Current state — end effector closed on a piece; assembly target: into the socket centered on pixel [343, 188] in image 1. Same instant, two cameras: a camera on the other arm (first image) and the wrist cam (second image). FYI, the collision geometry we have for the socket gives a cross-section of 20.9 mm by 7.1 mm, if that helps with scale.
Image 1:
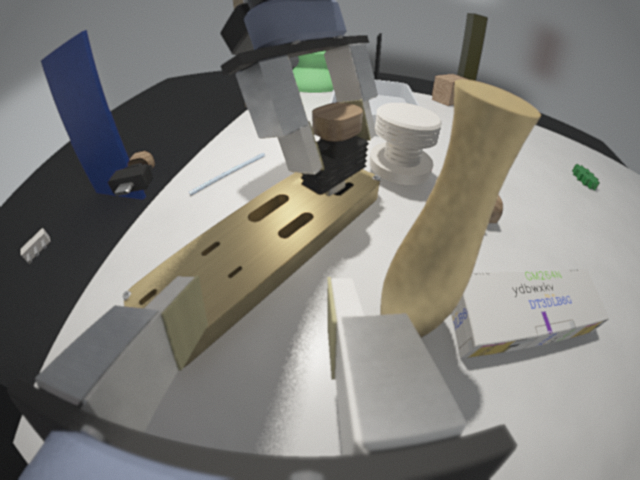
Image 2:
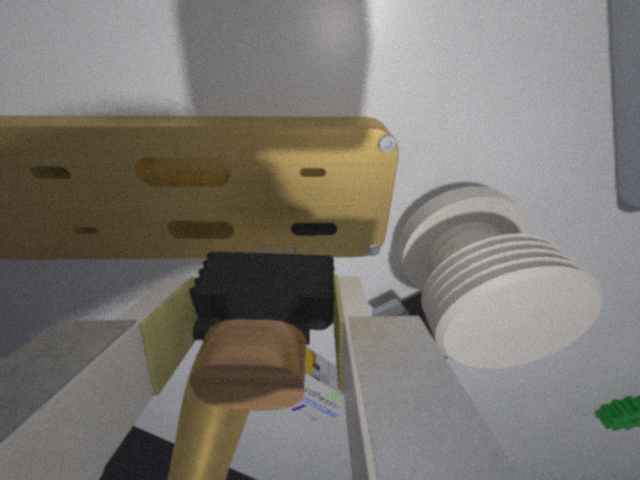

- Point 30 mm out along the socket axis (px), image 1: (345,153)
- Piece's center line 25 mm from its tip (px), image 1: (336,158)

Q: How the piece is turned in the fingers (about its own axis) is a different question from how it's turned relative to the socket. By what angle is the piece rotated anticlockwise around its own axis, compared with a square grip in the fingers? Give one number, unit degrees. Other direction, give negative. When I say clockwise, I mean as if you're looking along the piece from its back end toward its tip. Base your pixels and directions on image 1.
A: -3
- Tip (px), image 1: (334,190)
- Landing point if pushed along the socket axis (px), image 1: (334,201)

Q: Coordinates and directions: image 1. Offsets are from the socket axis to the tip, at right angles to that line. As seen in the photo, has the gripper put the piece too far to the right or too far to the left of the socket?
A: It has put it too far to the left.

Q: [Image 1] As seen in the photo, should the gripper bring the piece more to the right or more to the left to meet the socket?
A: It should bring it more to the right.
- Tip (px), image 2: (276,250)
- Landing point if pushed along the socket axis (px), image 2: (279,236)

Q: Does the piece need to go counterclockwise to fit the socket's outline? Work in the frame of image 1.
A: Yes
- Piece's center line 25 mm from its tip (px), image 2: (267,294)
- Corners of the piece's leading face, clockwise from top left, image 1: (323,194), (340,183), (345,186), (328,197)

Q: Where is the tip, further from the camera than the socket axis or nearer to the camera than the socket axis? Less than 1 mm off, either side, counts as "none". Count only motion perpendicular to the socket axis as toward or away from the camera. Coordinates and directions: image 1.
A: Nearer
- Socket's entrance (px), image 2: (314,229)
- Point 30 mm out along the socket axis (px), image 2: (312,276)

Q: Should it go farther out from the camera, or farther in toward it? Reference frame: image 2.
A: Farther in toward the camera, 6 mm.

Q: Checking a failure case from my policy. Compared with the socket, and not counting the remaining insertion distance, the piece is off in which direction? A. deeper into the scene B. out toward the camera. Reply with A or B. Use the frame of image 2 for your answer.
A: A

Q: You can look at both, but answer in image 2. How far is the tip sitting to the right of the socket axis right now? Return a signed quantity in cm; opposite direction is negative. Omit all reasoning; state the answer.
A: -1.5

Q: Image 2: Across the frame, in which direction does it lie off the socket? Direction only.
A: left
